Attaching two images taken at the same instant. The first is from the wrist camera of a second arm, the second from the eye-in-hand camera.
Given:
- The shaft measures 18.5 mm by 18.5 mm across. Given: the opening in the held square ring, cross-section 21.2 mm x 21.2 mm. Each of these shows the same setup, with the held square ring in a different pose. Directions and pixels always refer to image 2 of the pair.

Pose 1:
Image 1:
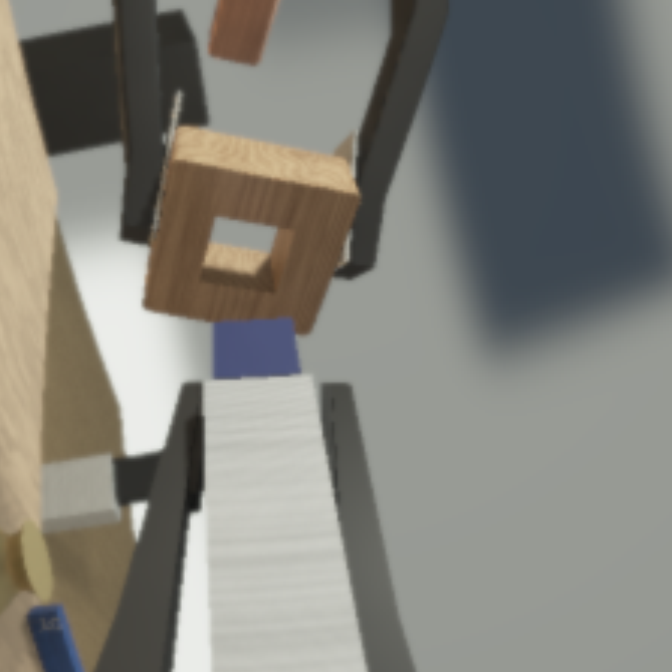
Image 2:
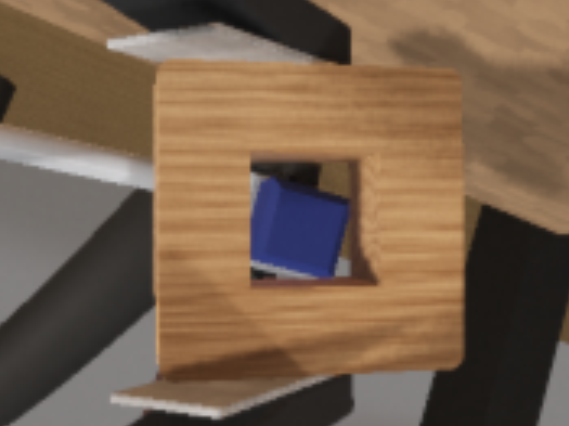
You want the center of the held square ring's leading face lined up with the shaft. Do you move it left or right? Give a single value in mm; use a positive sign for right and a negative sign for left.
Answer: 8

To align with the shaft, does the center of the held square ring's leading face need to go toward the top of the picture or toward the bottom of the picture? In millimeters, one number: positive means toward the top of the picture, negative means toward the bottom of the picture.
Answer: -2

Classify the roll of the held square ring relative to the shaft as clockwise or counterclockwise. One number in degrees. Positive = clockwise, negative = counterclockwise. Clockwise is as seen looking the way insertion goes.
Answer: -15

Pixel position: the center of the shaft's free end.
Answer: [305, 229]

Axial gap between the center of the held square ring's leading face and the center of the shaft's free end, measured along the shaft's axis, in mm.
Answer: 25 mm

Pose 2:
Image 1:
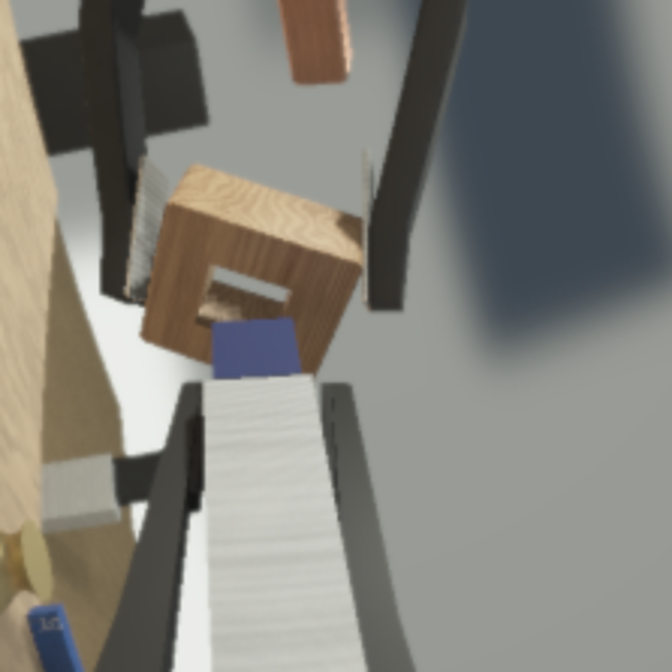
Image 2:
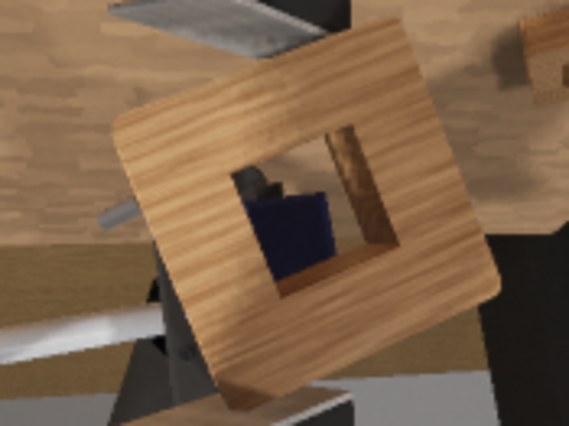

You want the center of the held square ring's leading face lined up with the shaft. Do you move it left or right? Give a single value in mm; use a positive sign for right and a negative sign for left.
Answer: 2

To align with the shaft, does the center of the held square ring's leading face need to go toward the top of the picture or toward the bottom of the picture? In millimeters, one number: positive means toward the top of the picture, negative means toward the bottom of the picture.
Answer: -2

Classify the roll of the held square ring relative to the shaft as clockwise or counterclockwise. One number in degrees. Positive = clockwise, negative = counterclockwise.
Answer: -16

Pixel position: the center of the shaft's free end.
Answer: [290, 238]

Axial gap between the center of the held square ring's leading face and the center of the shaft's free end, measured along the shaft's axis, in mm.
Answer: 12 mm

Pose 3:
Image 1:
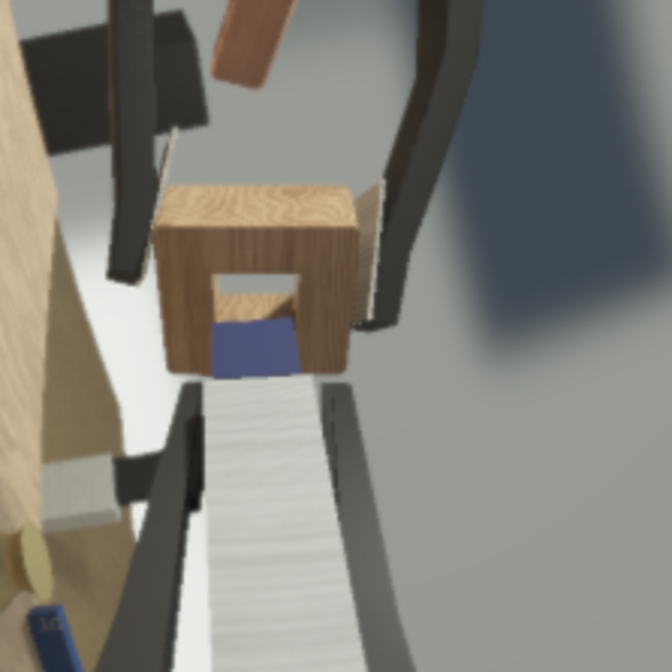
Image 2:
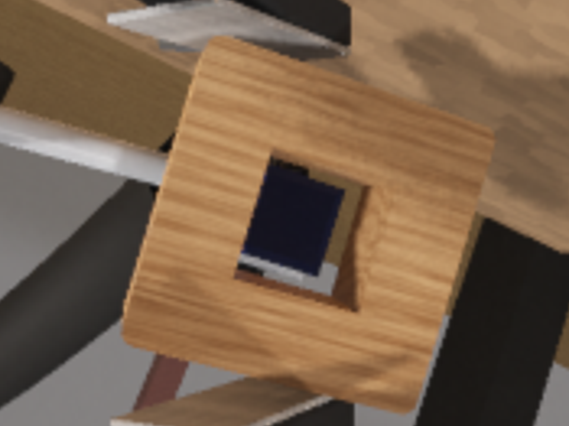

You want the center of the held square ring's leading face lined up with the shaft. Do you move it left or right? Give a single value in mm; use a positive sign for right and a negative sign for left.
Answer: 2

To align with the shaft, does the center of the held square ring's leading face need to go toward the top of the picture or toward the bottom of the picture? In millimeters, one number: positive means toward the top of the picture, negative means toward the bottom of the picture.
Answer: 1

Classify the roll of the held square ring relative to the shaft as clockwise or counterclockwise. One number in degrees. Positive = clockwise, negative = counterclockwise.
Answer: -2

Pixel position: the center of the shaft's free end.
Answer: [291, 219]

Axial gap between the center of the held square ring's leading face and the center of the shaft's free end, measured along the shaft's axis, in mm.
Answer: 11 mm

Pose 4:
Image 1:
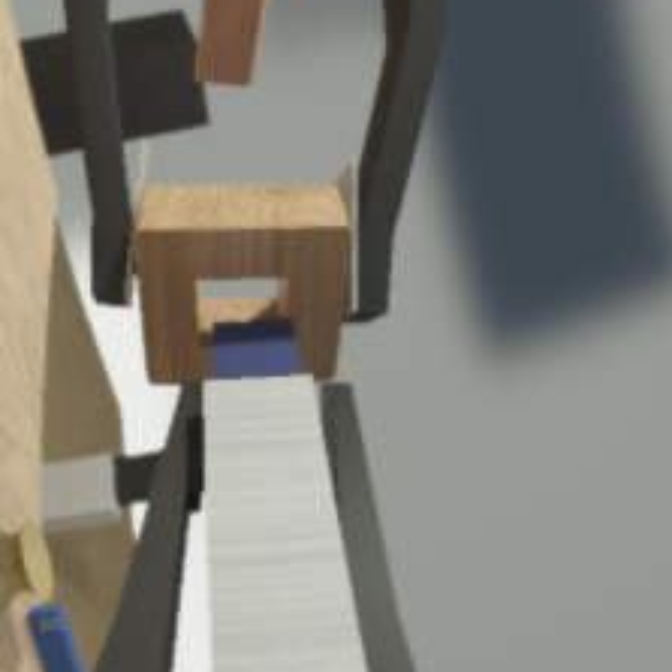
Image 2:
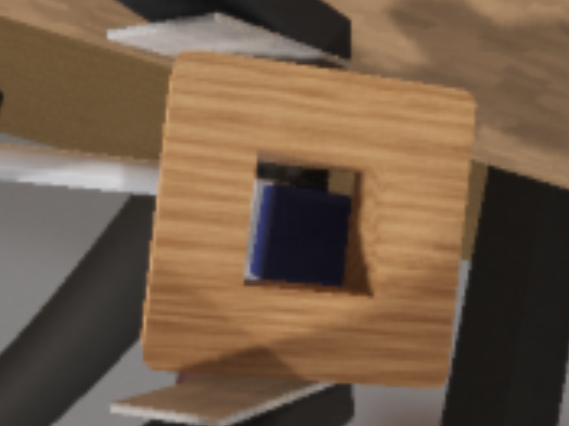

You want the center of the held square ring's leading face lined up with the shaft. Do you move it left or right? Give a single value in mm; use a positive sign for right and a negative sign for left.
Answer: 6

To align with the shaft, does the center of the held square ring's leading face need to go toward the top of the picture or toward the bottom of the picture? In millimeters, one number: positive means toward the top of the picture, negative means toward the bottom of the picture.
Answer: -3

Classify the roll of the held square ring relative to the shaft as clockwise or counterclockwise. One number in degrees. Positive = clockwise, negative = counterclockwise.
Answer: -3

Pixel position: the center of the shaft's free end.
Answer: [319, 240]

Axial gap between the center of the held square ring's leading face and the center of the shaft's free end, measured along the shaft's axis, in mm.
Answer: 4 mm

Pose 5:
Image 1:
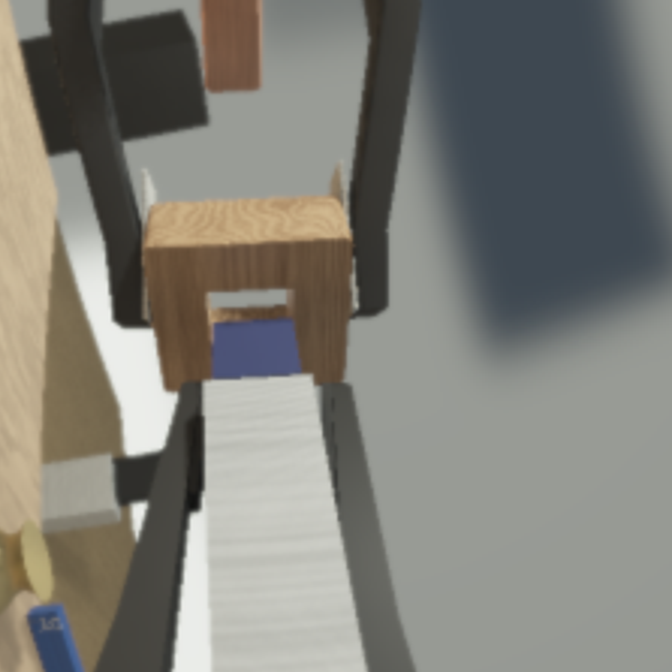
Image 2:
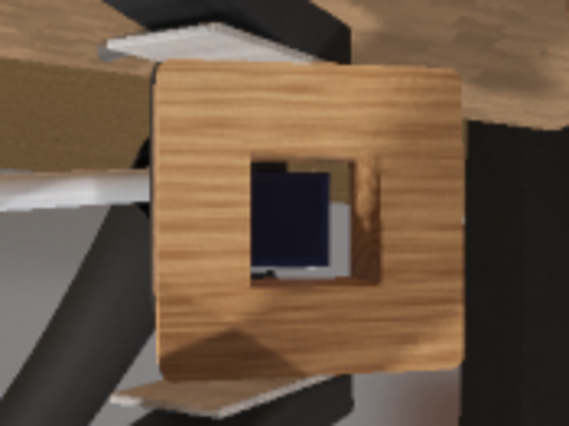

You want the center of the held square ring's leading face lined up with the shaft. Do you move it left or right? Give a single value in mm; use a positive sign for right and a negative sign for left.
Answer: 0

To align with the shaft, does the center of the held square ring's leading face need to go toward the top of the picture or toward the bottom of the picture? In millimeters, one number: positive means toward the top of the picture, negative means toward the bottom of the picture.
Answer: 0

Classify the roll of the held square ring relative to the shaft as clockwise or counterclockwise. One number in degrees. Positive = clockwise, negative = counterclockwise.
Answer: 0

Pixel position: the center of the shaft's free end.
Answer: [285, 219]

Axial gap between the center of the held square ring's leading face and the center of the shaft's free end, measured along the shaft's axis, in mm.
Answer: 7 mm
